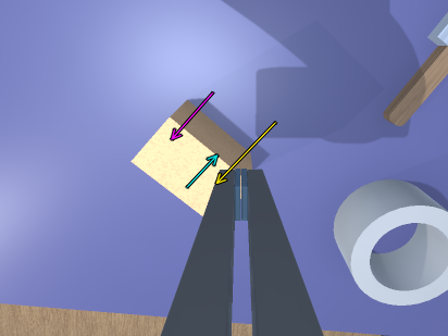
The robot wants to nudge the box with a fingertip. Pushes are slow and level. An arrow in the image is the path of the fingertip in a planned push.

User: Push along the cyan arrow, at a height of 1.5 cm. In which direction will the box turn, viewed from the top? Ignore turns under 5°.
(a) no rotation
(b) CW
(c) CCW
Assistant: c
